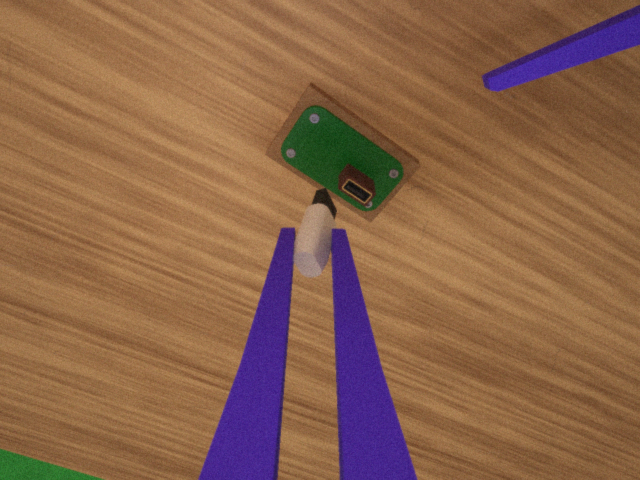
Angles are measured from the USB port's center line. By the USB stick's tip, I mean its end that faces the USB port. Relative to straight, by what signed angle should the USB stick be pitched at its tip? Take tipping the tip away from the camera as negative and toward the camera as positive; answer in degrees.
-8.7°
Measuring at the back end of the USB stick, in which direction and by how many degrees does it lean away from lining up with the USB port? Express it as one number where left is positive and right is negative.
+8.1°
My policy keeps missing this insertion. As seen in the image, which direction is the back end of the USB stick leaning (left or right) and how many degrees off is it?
Left, 8.1 degrees
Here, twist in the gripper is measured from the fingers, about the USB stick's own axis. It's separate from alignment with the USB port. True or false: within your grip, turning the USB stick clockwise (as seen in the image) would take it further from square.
False
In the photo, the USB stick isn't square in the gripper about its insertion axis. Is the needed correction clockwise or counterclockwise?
Clockwise
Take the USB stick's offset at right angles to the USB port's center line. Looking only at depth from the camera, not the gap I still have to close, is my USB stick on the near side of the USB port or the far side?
It's on the near side.
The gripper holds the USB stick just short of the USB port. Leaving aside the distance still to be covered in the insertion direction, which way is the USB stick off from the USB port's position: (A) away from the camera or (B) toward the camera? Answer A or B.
B
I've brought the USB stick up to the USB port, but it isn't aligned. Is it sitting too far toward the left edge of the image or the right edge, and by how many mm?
The left edge, 12.8 mm
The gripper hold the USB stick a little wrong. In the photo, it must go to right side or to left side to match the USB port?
Right side
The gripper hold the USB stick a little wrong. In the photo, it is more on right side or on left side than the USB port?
Left side
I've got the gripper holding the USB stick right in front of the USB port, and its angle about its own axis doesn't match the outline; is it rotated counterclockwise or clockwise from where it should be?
It's rotated 32.4° clockwise from where it should be.
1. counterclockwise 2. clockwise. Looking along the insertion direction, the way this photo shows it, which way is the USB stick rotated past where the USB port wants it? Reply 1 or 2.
2
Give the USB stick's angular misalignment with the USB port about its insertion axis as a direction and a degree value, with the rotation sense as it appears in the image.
clockwise 32.4 deg
